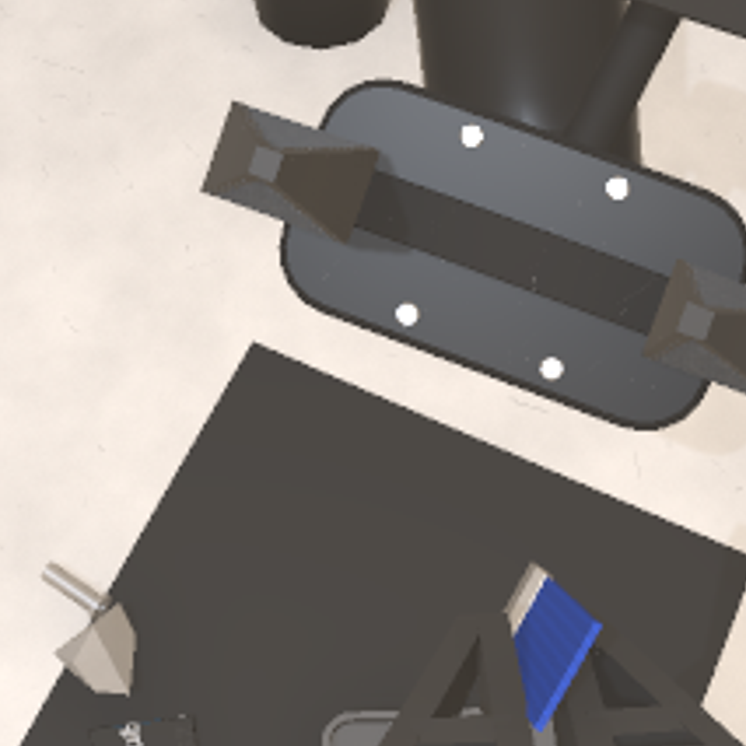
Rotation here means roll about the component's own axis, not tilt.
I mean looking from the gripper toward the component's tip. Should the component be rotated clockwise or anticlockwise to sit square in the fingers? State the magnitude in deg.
Anticlockwise, 30°
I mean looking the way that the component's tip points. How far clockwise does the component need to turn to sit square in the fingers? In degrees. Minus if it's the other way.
-30
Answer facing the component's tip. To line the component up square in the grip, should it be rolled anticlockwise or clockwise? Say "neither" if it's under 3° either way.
Clockwise
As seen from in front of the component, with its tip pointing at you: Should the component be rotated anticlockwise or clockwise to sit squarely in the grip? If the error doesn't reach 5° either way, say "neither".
Clockwise
